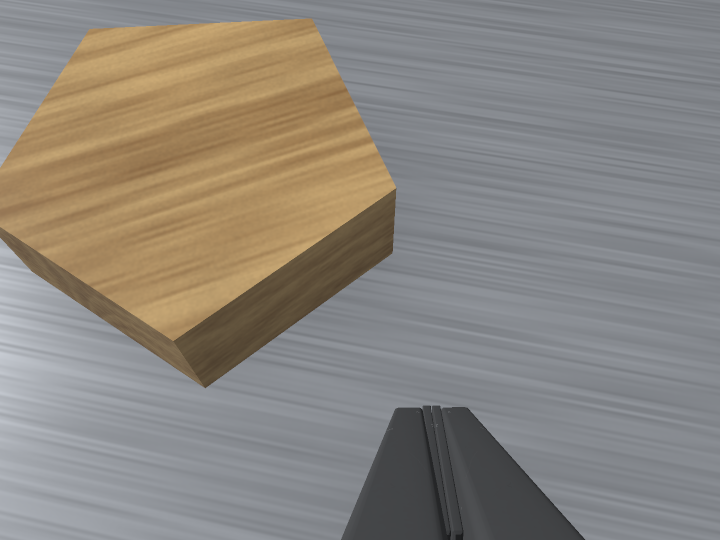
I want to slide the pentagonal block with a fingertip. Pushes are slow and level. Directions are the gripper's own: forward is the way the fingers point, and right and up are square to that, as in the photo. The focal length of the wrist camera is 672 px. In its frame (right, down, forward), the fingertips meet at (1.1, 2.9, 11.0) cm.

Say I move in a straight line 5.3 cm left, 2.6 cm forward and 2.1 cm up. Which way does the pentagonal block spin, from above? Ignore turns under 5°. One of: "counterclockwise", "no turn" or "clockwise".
clockwise

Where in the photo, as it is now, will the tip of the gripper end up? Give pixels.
(138, 267)

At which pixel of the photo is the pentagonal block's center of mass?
(204, 181)

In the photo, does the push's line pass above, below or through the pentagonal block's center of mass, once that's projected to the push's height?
Below it

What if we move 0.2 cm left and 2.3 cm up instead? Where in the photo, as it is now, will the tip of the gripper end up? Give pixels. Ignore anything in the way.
(420, 318)

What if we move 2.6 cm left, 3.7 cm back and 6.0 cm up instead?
(165, 111)

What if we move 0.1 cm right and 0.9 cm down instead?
(435, 487)
